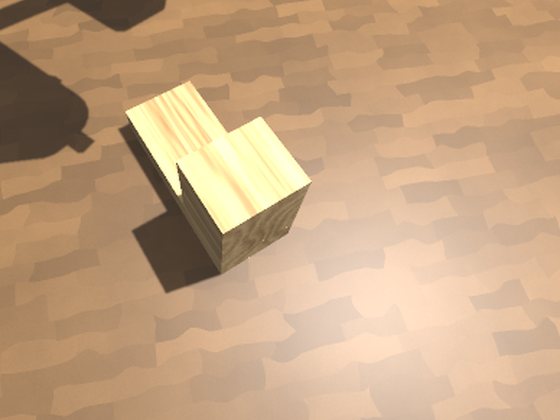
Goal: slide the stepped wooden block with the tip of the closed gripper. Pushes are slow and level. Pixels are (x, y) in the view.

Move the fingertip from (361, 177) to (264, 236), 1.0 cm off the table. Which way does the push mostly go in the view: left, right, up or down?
left

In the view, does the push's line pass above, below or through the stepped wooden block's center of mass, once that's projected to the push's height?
Below it

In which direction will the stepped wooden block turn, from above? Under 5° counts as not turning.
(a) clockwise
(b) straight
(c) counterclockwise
a
